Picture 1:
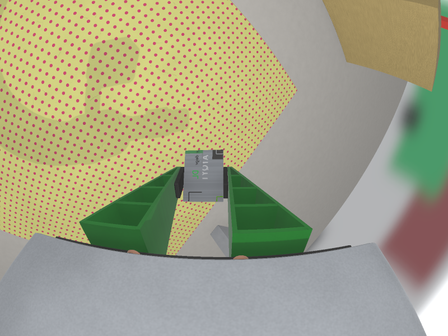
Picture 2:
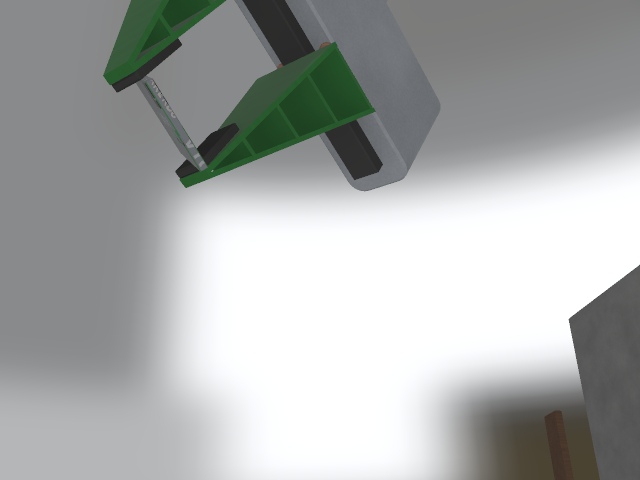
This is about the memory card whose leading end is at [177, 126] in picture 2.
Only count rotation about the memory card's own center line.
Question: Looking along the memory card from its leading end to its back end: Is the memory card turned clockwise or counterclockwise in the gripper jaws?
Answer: Clockwise
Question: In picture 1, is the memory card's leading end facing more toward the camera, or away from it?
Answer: Away
